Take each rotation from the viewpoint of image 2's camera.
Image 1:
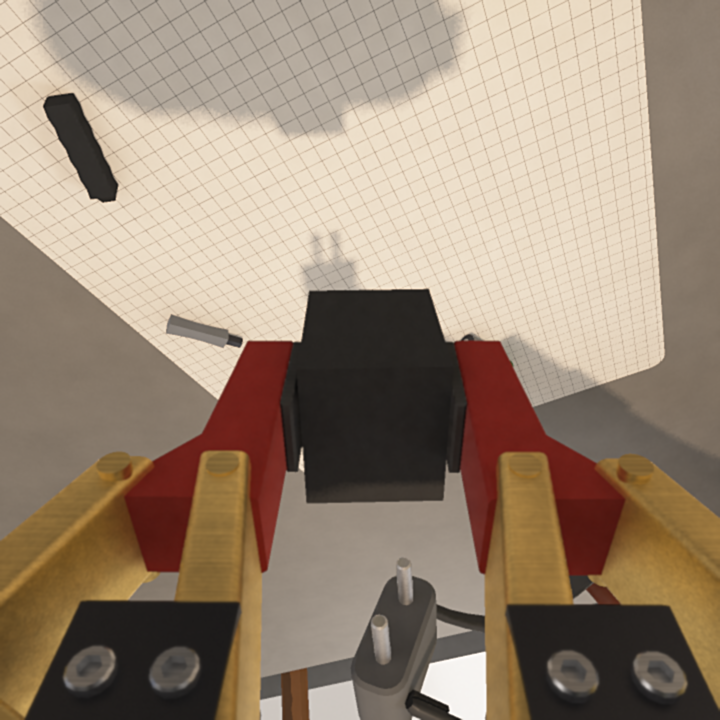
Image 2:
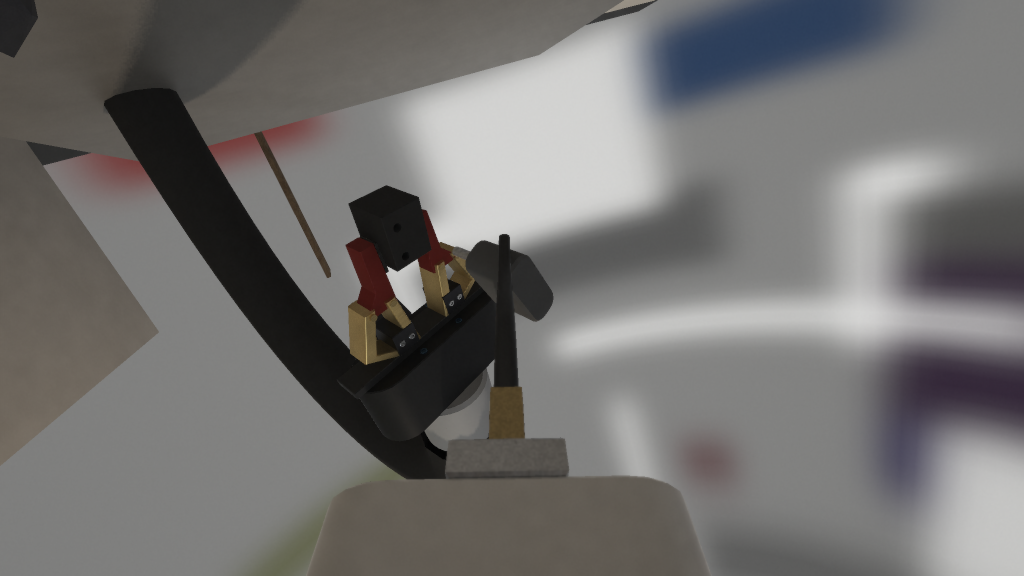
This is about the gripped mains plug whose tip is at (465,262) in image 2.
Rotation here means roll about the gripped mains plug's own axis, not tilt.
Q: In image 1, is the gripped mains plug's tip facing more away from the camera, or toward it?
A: Toward

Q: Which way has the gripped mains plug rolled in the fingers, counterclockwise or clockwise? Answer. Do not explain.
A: Counterclockwise
